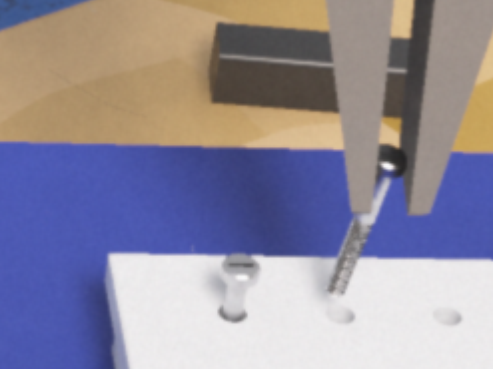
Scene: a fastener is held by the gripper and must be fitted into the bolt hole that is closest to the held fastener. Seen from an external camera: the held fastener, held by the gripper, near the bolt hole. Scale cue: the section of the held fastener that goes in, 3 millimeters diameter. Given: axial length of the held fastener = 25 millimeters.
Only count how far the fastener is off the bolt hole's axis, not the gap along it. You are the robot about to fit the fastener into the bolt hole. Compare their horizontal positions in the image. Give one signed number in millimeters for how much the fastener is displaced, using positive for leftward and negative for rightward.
+1.5 mm

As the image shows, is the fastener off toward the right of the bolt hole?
No

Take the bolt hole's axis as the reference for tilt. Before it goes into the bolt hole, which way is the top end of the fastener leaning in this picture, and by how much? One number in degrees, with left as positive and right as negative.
-8°
